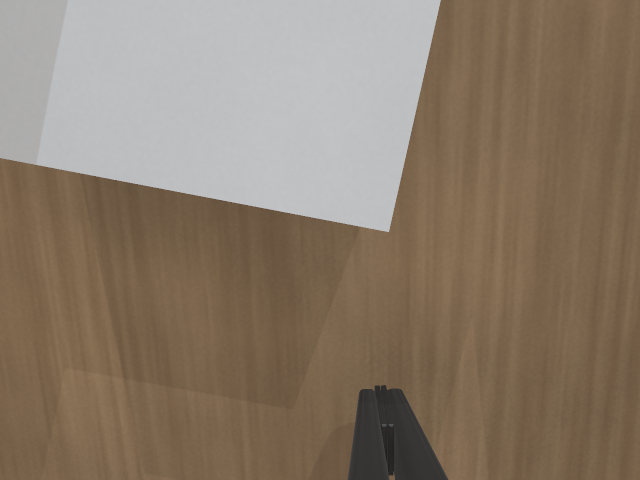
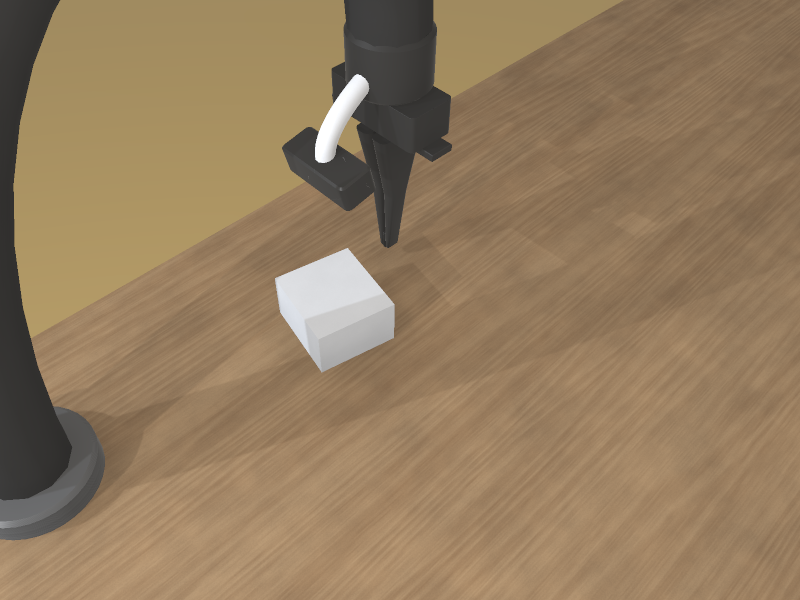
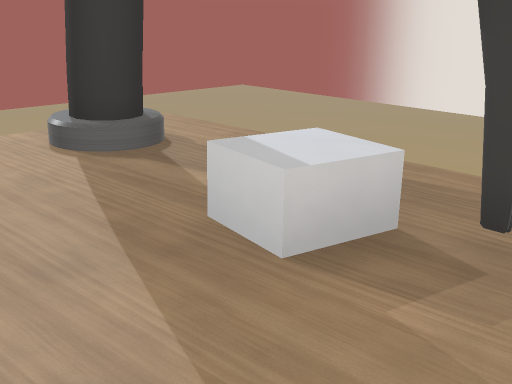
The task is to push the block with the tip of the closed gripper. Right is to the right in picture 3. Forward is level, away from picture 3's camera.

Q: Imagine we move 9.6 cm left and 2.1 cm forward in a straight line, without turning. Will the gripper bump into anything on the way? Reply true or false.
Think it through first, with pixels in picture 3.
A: Path of the gripper's tip: [496, 228] to [273, 209]
Height above the table: 1.2 cm to 1.2 cm
After 5.2 cm, a finger hits the block at [373, 154].
Answer: true
